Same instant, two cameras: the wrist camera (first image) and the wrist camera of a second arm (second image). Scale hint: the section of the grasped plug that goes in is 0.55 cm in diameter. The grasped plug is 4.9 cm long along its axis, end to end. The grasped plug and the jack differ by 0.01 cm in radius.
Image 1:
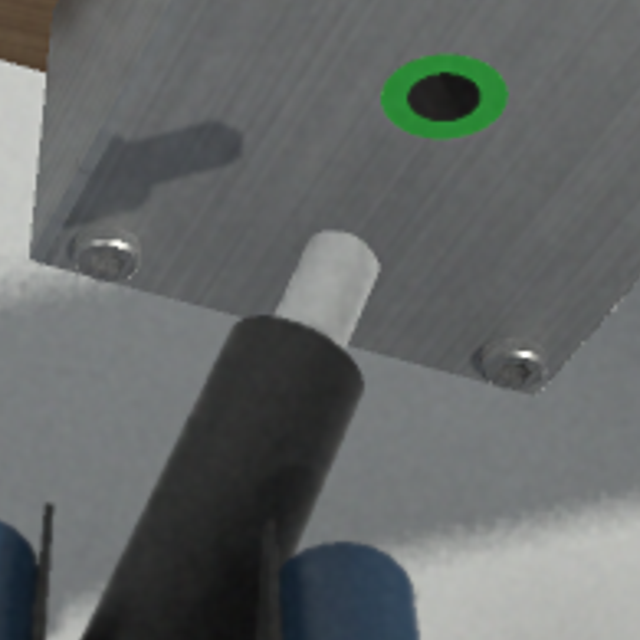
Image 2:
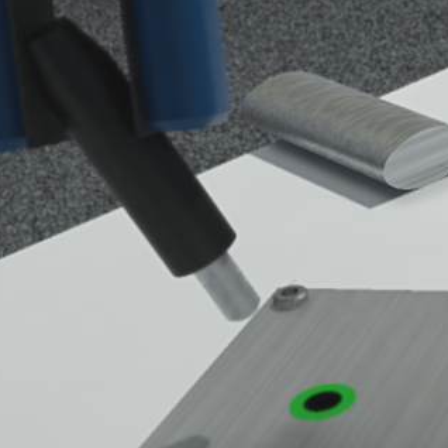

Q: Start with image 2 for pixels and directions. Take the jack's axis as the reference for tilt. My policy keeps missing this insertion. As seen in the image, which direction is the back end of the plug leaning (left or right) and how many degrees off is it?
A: Left, 21 degrees
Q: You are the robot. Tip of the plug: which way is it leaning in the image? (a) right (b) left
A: a
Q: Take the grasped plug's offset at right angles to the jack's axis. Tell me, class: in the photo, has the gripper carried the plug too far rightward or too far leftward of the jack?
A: It has carried it too far leftward.
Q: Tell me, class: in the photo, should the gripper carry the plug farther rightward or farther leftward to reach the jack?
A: It should carry it farther rightward.
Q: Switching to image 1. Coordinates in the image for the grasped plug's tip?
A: [347, 249]
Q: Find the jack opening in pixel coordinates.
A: [444, 97]
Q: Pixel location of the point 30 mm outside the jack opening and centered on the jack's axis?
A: [471, 420]
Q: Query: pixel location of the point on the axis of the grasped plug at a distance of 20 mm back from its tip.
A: [248, 467]
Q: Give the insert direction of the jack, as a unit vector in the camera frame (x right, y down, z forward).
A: [0.07, -0.68, 0.73]
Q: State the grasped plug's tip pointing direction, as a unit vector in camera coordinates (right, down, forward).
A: [0.43, -0.64, 0.64]
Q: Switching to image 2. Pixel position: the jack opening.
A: [322, 401]
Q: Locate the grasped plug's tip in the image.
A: [246, 312]
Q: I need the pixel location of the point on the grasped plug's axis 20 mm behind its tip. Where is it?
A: [168, 203]
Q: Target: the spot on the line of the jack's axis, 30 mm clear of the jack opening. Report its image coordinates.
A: [286, 217]
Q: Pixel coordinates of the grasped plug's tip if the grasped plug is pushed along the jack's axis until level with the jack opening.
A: [266, 408]
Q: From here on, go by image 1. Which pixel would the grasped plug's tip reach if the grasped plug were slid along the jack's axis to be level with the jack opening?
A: [341, 88]
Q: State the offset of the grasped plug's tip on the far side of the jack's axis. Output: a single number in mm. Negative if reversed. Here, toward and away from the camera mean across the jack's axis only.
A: -2
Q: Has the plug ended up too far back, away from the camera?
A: No
